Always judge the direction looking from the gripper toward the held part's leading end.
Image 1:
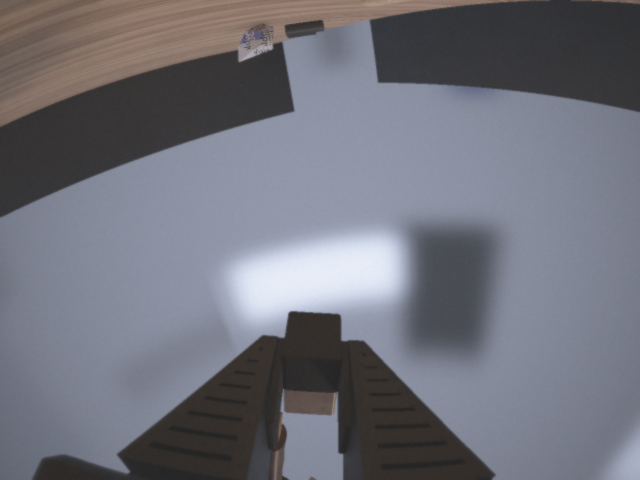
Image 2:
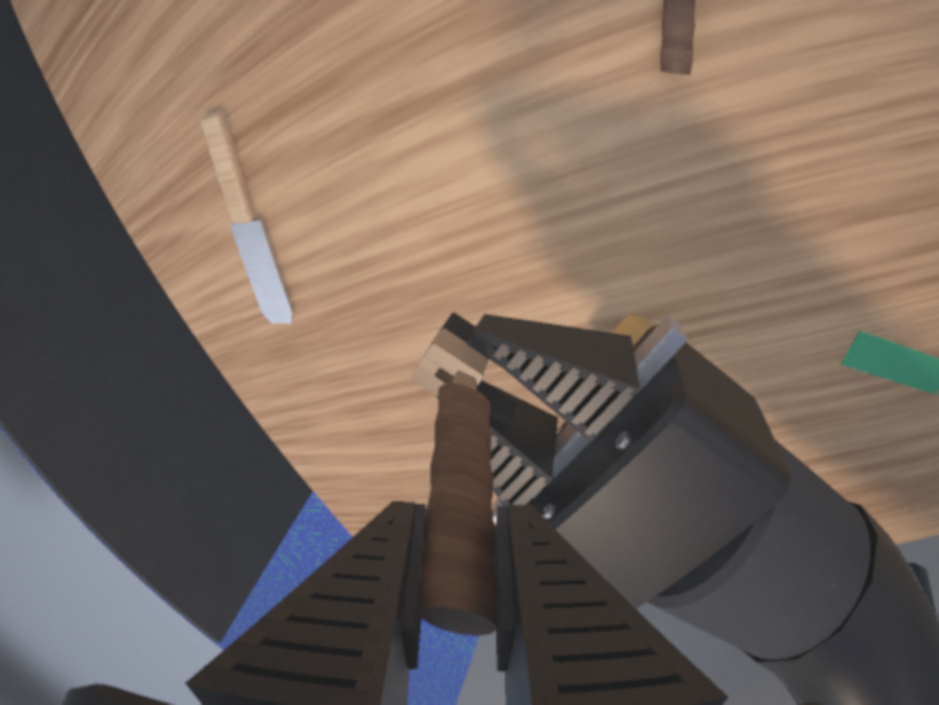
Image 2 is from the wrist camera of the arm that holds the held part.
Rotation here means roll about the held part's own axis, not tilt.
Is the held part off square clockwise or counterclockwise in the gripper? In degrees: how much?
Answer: 26° clockwise
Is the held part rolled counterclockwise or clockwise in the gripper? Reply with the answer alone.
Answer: Clockwise
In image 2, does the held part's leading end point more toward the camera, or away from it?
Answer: Away
